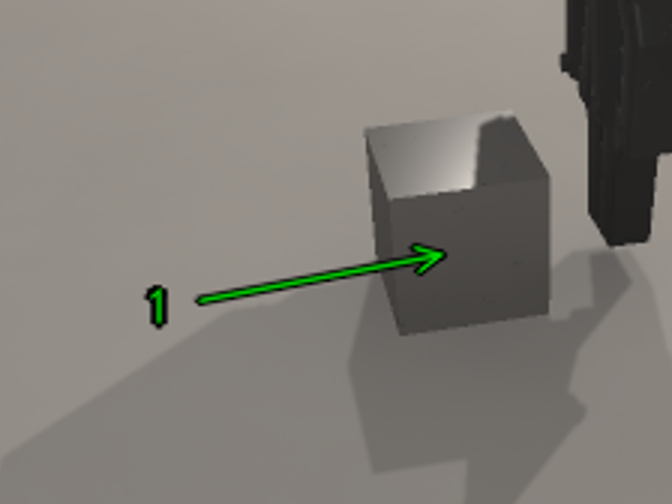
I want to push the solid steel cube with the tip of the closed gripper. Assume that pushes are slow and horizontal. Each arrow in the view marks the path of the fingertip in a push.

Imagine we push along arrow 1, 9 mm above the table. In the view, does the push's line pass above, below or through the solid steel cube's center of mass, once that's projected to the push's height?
Through it

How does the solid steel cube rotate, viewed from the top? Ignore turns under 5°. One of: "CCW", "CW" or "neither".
neither
